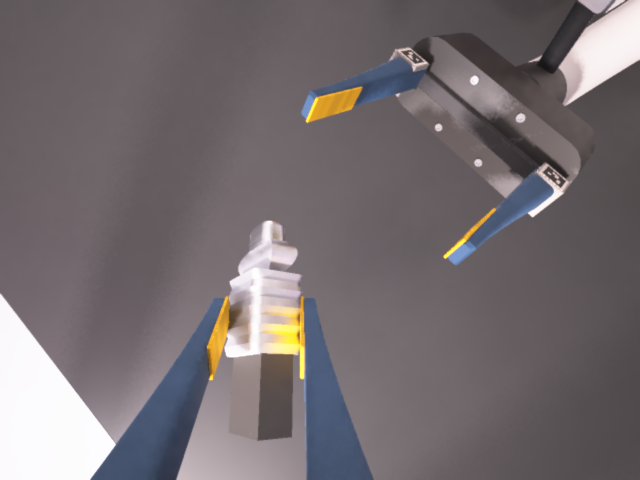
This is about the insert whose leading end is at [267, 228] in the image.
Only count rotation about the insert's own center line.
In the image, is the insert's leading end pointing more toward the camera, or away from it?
Away

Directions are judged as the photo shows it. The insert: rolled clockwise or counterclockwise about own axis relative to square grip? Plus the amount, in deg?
31° clockwise
